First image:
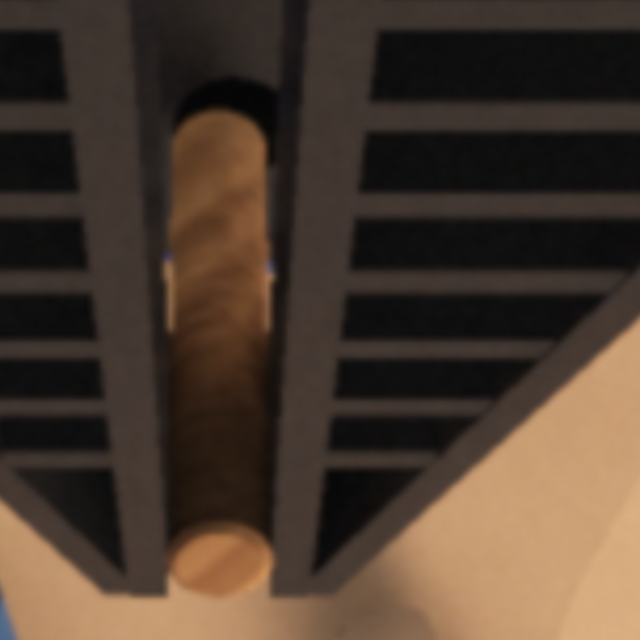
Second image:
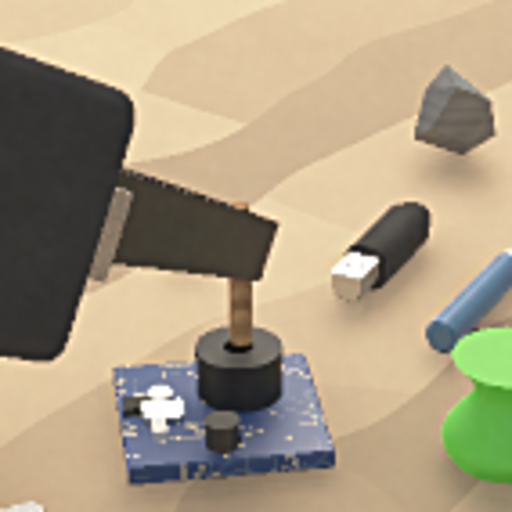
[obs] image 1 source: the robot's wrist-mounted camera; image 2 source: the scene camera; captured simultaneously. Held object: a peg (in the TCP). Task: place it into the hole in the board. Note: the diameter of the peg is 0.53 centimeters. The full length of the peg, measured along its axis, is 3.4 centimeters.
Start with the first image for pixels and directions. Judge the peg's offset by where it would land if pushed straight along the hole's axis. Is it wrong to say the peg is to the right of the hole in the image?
Yes
